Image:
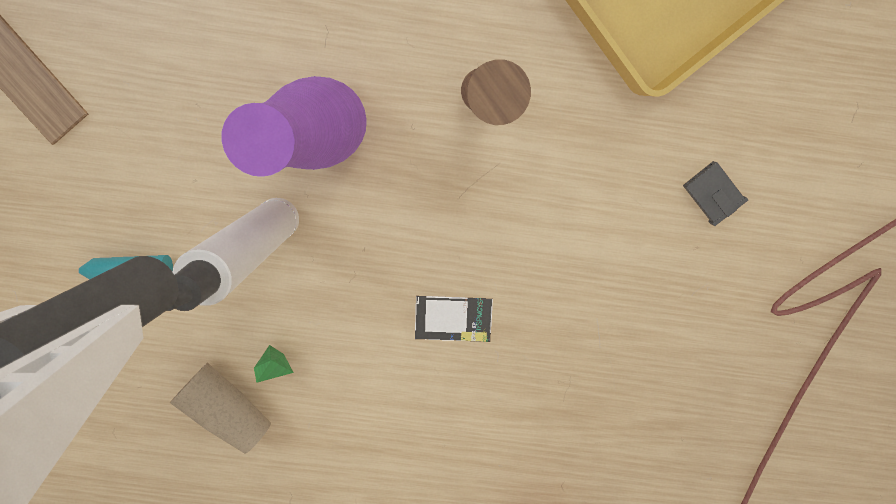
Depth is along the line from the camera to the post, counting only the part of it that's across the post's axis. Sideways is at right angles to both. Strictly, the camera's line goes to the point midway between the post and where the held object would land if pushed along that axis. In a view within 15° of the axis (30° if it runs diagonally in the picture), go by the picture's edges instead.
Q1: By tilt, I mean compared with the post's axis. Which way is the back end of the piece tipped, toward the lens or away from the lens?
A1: Away from the lens

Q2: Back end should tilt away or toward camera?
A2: toward

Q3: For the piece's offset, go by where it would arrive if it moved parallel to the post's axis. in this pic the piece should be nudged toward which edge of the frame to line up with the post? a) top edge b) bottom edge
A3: b

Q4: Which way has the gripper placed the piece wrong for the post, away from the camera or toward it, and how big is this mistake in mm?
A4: Toward the camera, 5 mm.

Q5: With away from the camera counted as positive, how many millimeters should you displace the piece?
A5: 5 mm
